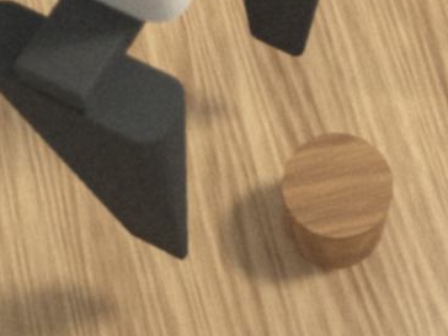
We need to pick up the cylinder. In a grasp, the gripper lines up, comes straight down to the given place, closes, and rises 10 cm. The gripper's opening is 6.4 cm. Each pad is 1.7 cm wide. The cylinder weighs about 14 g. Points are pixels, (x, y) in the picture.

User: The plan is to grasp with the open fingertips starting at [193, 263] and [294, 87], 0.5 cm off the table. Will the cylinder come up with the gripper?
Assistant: No.
